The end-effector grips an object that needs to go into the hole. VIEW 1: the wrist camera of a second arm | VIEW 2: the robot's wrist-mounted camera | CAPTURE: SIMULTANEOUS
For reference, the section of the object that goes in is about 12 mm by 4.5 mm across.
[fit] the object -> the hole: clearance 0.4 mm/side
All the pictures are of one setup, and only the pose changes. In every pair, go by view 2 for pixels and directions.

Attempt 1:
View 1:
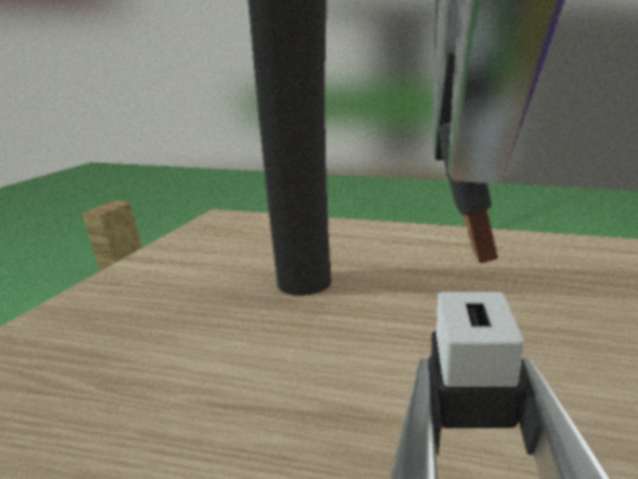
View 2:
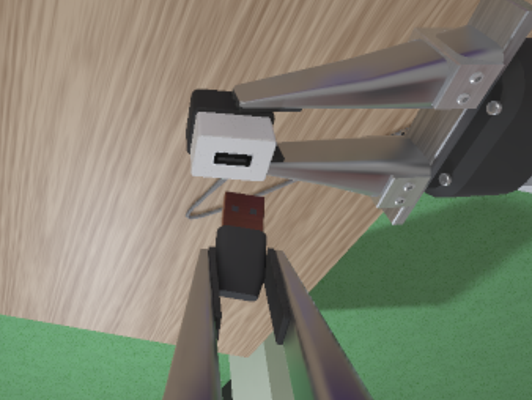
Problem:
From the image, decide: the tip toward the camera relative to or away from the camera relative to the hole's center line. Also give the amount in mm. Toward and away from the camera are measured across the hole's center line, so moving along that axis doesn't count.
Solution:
away, 1 mm
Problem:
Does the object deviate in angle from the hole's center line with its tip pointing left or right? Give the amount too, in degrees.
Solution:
right, 11°
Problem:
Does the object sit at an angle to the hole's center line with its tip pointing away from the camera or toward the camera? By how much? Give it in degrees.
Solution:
toward, 14°
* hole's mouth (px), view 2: (232, 159)

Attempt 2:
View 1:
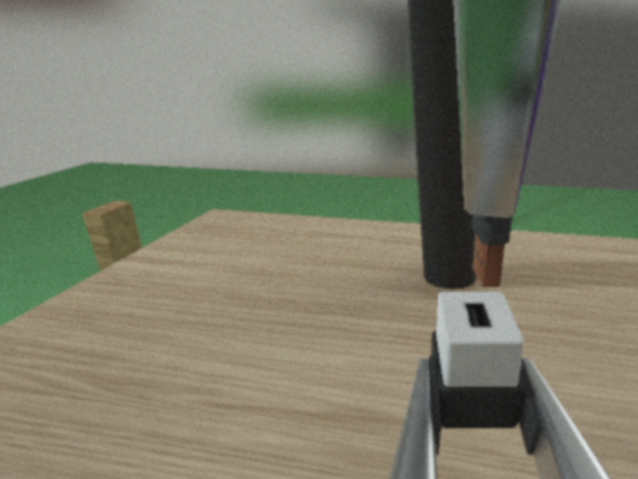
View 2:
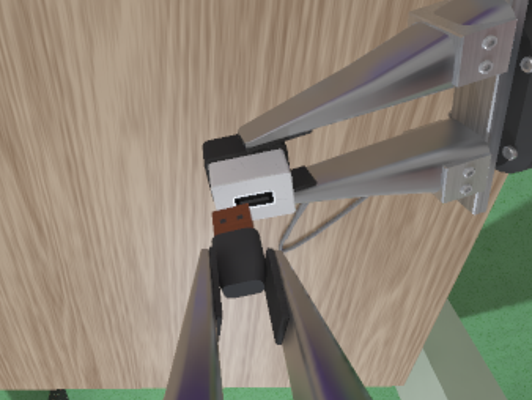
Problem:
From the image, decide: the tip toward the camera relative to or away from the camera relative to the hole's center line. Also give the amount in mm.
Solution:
toward, 3 mm
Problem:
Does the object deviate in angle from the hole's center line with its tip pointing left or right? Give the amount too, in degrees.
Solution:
0°
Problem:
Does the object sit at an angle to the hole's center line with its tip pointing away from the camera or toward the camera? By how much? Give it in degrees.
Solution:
0°
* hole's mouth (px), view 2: (254, 200)

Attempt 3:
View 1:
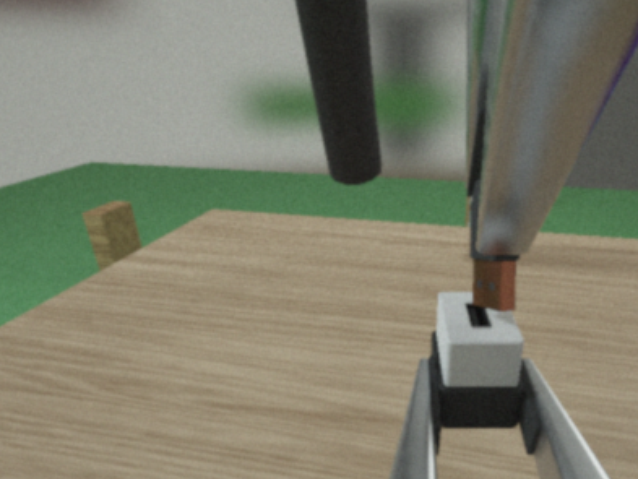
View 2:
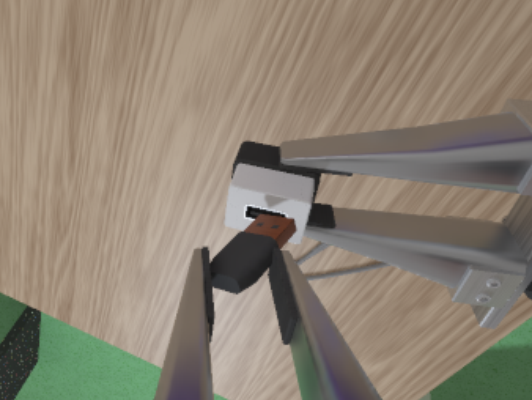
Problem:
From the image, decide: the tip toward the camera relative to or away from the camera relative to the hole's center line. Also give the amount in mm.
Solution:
toward, 3 mm
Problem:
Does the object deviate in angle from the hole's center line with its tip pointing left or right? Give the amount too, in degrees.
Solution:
right, 20°
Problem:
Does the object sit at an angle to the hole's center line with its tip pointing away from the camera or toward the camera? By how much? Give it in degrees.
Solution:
toward, 1°
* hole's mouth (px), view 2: (265, 215)

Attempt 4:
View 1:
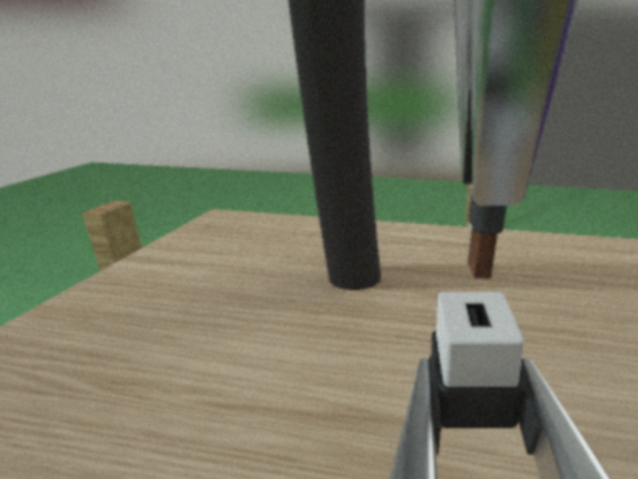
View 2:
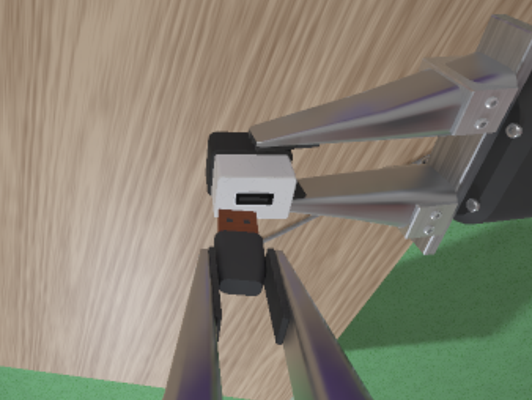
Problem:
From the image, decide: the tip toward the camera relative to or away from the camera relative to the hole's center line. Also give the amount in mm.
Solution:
toward, 2 mm
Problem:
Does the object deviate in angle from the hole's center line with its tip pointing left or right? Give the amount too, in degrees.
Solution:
right, 4°
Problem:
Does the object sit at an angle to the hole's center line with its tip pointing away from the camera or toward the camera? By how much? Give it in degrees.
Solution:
away, 5°
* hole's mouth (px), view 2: (254, 198)

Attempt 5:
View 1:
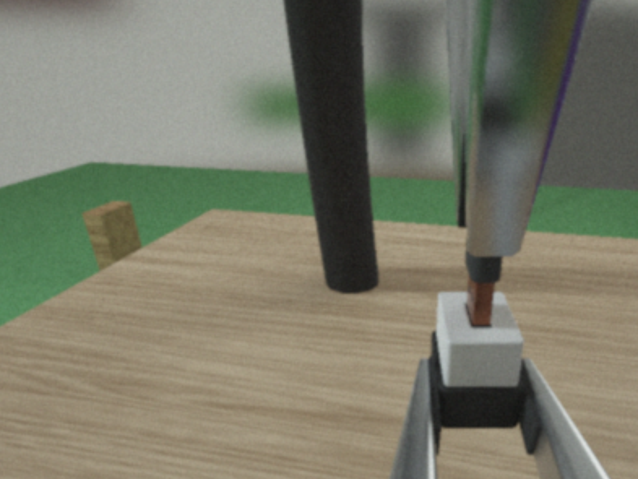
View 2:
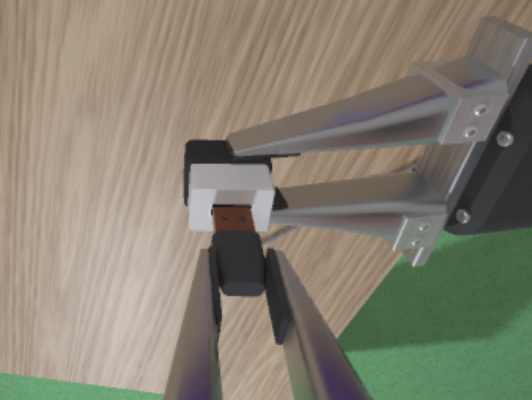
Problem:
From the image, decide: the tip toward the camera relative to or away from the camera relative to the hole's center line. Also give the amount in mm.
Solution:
0 mm
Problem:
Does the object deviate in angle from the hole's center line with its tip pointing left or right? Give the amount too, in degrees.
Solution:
0°
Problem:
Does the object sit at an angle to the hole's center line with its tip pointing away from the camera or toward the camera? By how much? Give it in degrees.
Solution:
0°
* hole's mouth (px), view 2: (230, 211)
